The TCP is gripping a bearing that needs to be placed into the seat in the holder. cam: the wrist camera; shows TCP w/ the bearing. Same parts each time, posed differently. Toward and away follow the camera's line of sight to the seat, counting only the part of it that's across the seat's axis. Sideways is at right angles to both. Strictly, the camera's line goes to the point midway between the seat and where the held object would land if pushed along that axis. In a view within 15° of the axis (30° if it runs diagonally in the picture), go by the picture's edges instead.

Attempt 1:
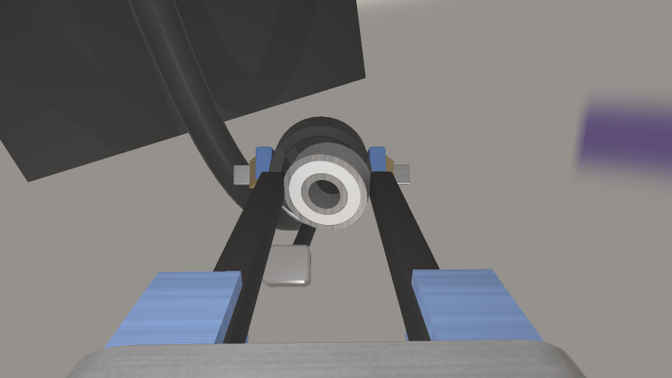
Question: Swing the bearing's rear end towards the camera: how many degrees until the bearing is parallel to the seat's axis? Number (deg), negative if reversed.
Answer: 6

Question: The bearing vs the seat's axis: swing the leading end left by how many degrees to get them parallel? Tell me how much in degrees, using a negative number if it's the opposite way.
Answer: 13

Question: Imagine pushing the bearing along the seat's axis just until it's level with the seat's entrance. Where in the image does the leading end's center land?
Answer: [330, 175]

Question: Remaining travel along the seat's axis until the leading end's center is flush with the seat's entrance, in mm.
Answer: 8 mm

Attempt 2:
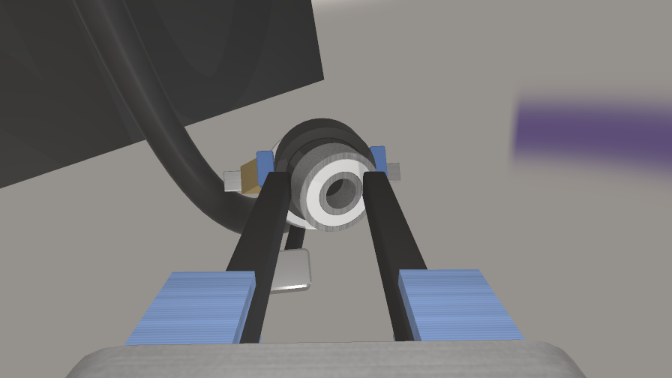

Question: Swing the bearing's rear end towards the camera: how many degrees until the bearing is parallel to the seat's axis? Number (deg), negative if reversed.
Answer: 8

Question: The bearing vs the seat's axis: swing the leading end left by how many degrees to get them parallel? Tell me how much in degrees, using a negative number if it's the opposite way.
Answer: -13

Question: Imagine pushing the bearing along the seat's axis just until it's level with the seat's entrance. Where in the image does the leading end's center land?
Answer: [327, 177]

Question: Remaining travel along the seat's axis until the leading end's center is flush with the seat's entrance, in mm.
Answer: 8 mm

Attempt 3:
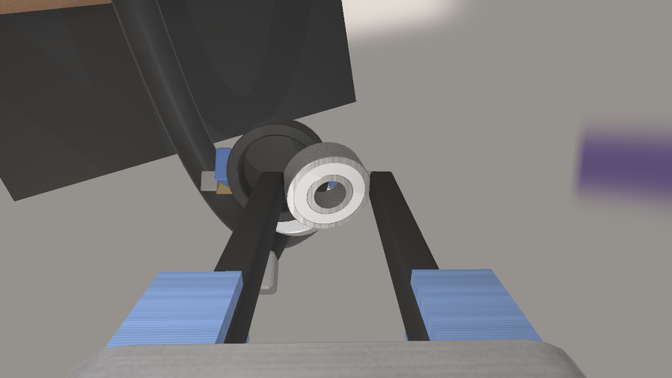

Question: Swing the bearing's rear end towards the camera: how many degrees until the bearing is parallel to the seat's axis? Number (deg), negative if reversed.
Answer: 12

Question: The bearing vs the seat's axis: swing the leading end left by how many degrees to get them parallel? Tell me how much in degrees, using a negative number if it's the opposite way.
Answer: -16

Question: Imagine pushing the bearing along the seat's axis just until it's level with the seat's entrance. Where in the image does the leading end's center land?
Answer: [323, 174]

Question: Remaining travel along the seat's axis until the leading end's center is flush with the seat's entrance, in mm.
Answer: 9 mm

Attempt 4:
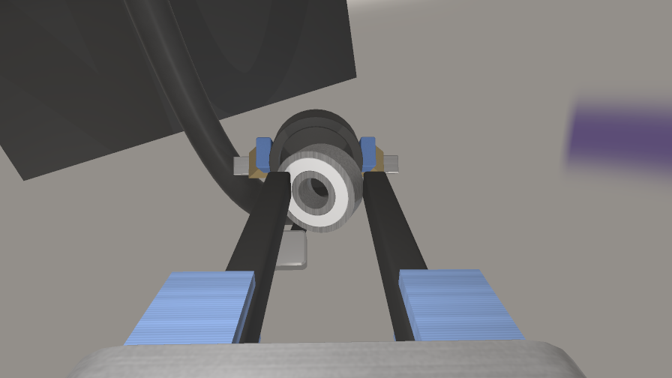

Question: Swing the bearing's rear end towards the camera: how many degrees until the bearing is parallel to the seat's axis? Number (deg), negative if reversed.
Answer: -1

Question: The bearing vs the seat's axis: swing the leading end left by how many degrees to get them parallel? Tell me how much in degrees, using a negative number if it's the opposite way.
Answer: 24

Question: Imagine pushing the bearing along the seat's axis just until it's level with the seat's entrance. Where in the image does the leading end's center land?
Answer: [324, 165]

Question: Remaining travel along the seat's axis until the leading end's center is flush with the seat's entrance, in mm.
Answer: 28 mm

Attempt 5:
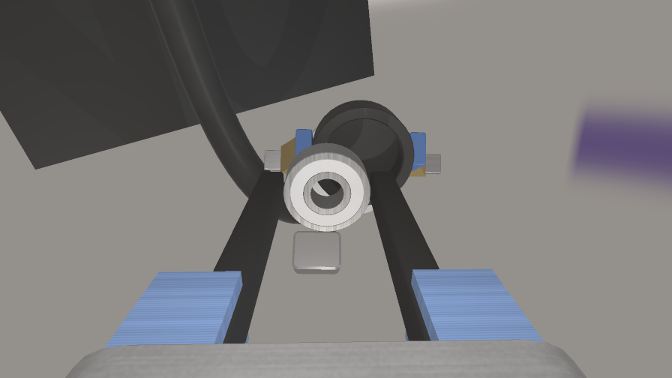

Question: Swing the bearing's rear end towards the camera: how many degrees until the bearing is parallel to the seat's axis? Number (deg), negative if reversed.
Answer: 1

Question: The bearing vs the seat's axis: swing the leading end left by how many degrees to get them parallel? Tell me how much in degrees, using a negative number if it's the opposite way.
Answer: -1

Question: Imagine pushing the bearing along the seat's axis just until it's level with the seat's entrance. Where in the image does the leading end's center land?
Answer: [326, 176]

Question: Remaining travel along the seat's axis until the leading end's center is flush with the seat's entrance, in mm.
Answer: 9 mm

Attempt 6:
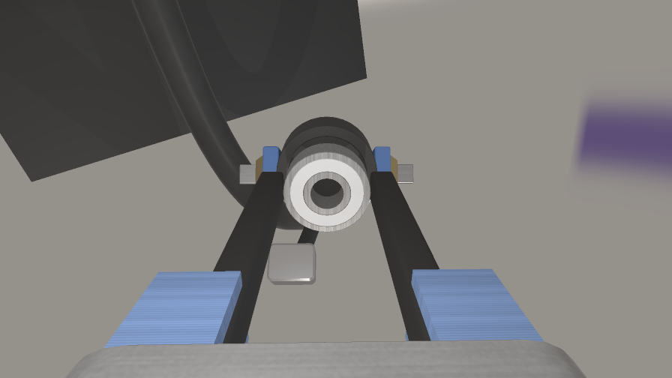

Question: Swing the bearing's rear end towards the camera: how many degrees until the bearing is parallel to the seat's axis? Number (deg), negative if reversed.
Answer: 0

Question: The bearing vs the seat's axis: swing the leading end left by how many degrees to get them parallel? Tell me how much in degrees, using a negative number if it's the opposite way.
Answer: 0

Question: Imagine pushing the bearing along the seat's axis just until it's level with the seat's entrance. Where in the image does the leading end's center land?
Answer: [327, 175]

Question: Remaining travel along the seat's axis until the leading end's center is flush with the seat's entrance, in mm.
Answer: 11 mm
